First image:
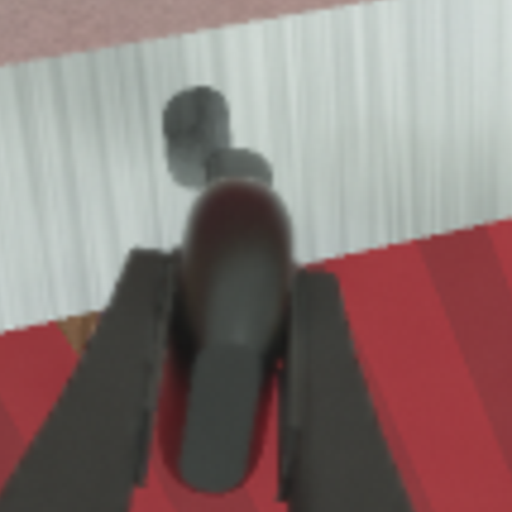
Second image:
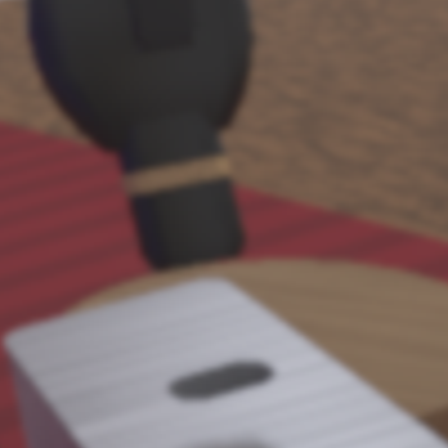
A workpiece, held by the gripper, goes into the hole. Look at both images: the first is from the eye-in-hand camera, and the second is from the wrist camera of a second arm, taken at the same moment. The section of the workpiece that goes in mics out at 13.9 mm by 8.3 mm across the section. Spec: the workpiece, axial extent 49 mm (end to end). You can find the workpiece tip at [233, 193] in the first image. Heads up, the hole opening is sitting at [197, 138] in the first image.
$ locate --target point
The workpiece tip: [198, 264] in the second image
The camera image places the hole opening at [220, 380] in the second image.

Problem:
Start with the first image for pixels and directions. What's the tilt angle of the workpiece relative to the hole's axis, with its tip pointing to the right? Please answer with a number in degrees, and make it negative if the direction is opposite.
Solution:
17
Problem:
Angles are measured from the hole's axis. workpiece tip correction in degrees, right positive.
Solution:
-17
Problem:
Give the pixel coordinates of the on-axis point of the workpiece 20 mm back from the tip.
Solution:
[229, 272]
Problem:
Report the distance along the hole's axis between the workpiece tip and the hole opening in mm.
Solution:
16 mm
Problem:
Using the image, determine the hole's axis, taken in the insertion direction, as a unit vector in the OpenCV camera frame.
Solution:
[-0.38, -0.42, 0.82]
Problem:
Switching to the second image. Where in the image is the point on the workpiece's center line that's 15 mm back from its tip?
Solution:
[169, 150]
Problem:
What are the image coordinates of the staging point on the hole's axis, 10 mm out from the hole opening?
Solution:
[206, 308]
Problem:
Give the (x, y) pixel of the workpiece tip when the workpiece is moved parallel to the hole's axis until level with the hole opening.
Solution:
[221, 380]
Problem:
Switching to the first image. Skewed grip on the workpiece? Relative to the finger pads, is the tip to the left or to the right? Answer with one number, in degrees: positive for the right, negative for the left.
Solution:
-1
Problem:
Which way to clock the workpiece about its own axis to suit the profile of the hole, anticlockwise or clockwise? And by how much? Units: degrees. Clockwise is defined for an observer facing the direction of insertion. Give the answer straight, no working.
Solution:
Anticlockwise, 12°
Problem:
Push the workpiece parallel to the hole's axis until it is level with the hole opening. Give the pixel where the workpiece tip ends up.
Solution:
[198, 137]
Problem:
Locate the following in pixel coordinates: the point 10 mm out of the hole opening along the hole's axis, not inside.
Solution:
[219, 172]
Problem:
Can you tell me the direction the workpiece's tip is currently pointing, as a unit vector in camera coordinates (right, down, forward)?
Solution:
[-0.09, -0.41, 0.91]
